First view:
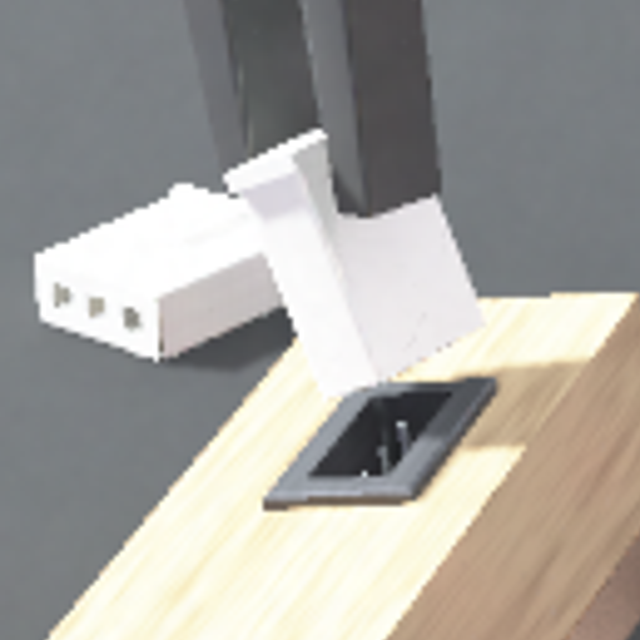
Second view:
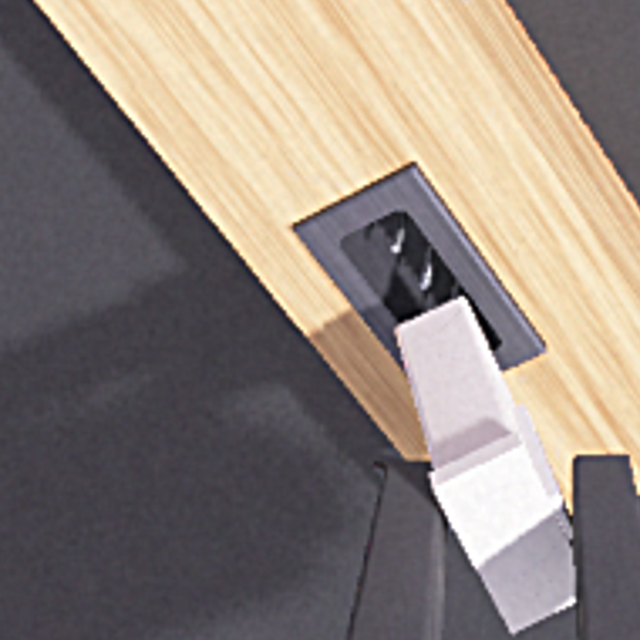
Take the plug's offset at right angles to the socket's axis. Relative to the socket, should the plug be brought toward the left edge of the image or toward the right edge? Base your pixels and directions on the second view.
It should be brought toward the left edge.

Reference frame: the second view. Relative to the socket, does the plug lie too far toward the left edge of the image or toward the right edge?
It lies too far toward the right edge.

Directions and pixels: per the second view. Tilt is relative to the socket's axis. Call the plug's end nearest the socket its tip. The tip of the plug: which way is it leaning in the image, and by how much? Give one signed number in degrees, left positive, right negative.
17.9°

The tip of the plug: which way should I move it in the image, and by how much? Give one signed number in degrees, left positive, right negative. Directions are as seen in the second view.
-17.9°

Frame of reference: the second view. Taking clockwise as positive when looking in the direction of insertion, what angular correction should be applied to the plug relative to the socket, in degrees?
-11.9°

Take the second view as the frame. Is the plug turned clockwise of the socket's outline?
Yes.

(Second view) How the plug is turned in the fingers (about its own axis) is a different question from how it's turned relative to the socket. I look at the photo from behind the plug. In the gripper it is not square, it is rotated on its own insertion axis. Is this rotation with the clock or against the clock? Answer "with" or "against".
against

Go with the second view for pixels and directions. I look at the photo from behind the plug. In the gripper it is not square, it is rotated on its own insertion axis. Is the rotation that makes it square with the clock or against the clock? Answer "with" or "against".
with

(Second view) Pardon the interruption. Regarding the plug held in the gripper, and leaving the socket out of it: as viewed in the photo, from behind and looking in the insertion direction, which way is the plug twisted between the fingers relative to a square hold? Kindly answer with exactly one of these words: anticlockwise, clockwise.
anticlockwise

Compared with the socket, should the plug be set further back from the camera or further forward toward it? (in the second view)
Further forward

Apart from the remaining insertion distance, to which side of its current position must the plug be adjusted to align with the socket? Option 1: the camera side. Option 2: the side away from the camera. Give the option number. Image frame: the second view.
1

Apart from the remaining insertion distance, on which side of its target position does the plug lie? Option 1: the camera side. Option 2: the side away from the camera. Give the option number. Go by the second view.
2
